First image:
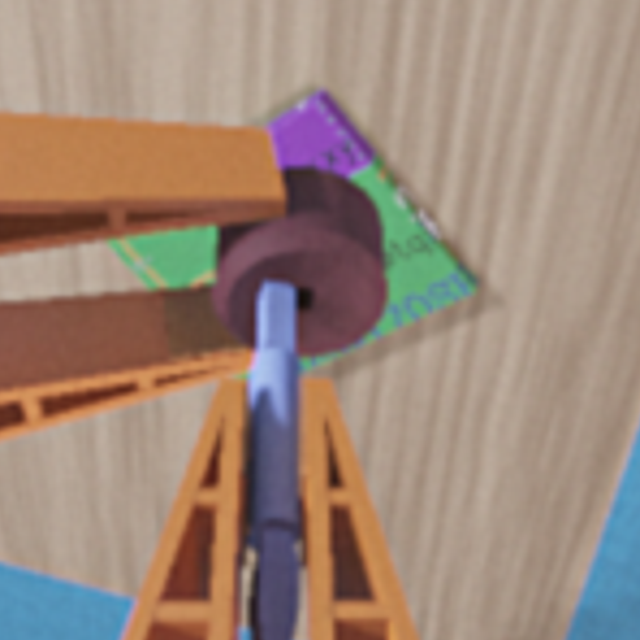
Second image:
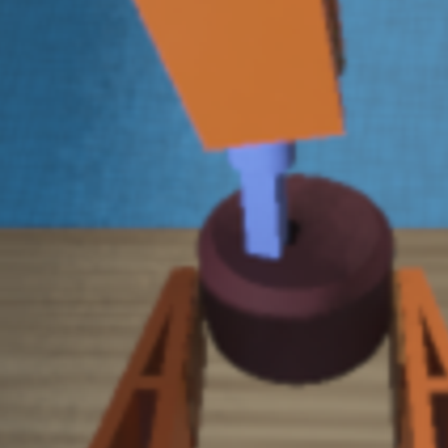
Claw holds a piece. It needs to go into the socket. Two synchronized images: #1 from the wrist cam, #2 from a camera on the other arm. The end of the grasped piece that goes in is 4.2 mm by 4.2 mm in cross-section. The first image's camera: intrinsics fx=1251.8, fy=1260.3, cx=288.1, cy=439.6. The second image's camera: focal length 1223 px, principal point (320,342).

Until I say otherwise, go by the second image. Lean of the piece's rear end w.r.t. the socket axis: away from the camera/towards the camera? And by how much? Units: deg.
0.0°
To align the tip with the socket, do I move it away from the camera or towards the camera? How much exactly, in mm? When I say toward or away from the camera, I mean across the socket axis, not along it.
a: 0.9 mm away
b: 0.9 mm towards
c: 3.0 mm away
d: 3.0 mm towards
c
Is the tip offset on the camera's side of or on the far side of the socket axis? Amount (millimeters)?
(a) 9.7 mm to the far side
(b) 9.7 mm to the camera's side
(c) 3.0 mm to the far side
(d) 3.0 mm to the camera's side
d
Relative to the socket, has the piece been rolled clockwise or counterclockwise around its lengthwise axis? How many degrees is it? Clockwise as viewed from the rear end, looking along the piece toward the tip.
Can't tell exactly from this view: somewhere between 32.0° clockwise and 4.0° counterclockwise. A closer look or another angle would help.
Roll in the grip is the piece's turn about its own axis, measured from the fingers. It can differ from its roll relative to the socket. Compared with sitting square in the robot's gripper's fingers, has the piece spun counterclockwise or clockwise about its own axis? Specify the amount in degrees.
Can't tell exactly from this view: somewhere between 33.0° clockwise and 2.0° counterclockwise. A closer look or another angle would help.
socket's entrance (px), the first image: (298,298)
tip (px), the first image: (276,294)
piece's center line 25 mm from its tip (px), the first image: (275,424)
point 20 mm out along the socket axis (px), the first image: (299,400)
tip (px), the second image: (268,244)
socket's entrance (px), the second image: (281,231)
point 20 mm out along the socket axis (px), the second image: (274,110)
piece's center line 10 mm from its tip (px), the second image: (264,187)
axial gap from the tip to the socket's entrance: 0.6 mm
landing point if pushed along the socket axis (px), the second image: (268,248)
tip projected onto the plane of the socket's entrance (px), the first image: (276,291)
